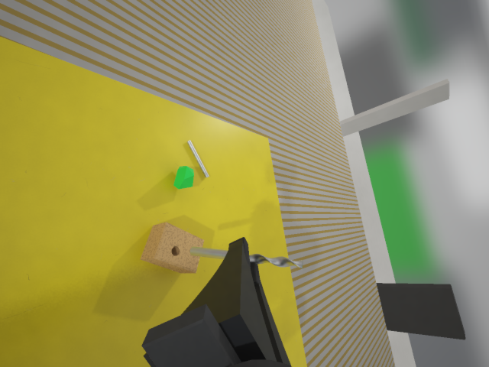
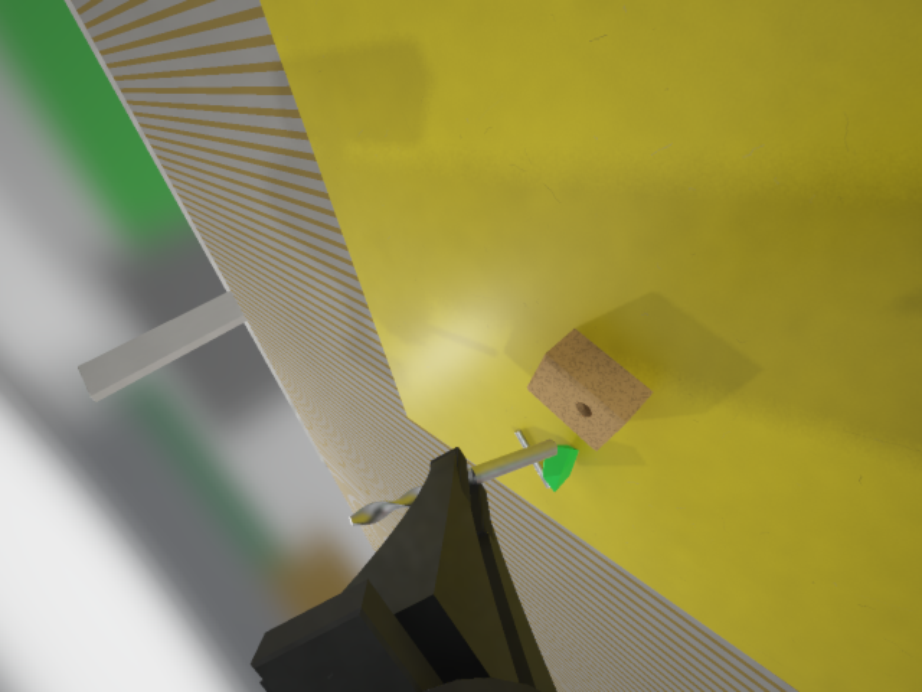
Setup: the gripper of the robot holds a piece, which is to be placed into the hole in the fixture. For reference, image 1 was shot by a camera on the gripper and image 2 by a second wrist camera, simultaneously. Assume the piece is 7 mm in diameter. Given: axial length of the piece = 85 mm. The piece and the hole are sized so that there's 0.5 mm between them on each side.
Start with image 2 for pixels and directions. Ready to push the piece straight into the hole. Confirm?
Not yet. Swing the piece's back end 21.6° to the right and 2.0° away from the viewer, pivoting on its leading end. Shift the piece 2 mm to the left and 2 mm away from the viewer. Then slide it straight in.
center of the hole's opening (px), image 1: (175, 250)
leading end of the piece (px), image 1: (191, 250)
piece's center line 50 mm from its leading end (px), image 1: (251, 258)
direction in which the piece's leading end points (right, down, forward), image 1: [-0.93, 0.00, 0.38]
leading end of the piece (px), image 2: (553, 446)
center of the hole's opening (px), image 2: (583, 410)
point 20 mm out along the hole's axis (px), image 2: (556, 438)
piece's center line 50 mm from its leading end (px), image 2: (443, 487)
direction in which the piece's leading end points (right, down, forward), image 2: [0.90, -0.23, 0.36]
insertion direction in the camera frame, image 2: [0.71, -0.53, 0.47]
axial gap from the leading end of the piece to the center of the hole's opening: 25 mm
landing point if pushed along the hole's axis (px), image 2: (588, 410)
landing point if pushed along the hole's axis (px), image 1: (173, 252)

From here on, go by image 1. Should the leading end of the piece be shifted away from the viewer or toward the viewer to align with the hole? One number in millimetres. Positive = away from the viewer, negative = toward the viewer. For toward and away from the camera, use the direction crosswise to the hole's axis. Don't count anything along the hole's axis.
2
